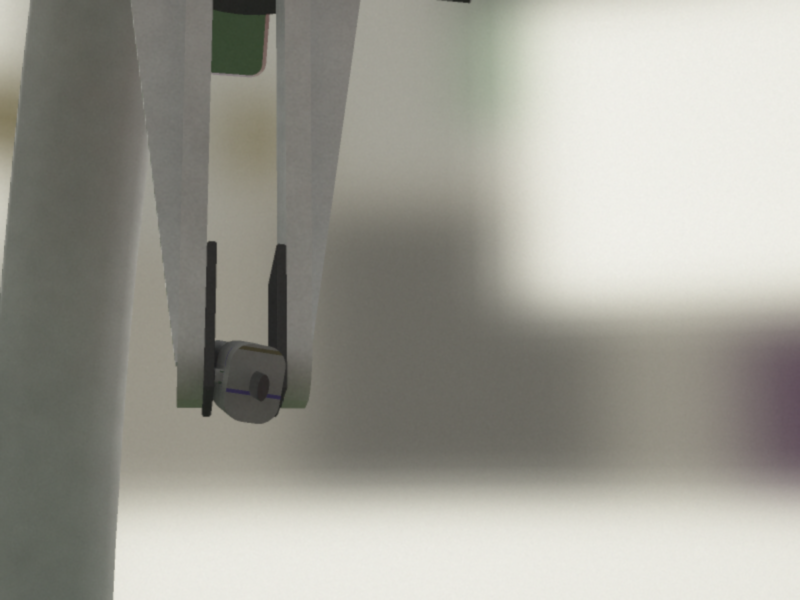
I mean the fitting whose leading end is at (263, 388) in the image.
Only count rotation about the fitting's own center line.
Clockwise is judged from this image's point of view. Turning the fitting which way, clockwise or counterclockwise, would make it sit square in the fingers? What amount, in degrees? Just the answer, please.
8 degrees counterclockwise

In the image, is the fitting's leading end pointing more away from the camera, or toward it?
Toward

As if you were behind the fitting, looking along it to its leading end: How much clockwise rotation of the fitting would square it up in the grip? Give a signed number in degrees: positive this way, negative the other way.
8

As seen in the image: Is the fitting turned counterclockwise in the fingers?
No
